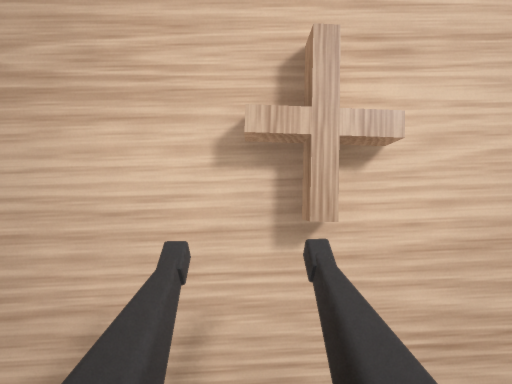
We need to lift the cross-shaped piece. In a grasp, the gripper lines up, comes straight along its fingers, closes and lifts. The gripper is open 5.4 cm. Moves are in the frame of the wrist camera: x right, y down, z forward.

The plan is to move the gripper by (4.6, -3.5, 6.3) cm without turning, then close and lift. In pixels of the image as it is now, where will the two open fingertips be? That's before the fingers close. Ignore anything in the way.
(277, 181) and (353, 180)

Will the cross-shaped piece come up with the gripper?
Yes

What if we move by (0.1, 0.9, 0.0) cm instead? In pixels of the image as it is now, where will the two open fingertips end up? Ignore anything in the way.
(191, 267) and (305, 265)

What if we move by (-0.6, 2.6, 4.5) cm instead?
(198, 275) and (282, 273)
